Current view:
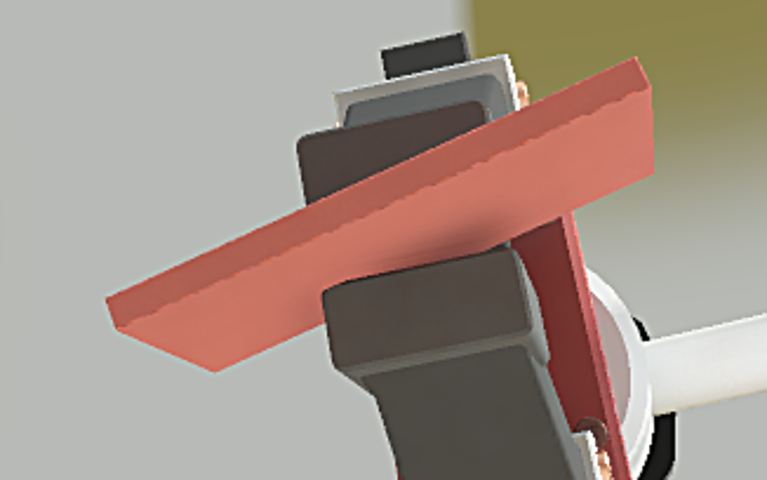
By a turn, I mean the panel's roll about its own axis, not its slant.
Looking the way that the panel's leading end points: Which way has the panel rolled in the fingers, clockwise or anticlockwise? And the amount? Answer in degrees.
clockwise, 13°
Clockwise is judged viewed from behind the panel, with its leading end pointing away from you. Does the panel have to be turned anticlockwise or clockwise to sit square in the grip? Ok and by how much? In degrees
anticlockwise, 13°
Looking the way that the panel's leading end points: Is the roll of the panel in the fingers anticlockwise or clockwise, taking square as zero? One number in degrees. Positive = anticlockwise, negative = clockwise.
-13
